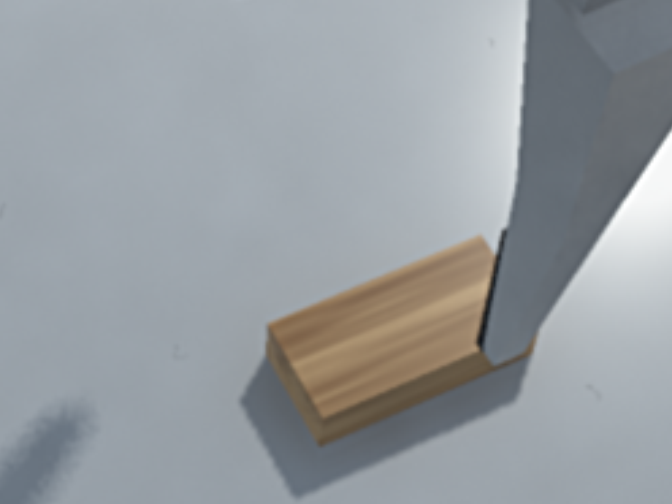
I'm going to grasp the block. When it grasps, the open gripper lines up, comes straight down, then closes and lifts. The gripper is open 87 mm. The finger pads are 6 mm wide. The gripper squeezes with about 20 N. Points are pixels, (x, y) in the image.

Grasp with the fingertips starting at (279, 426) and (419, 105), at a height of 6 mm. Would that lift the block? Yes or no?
No
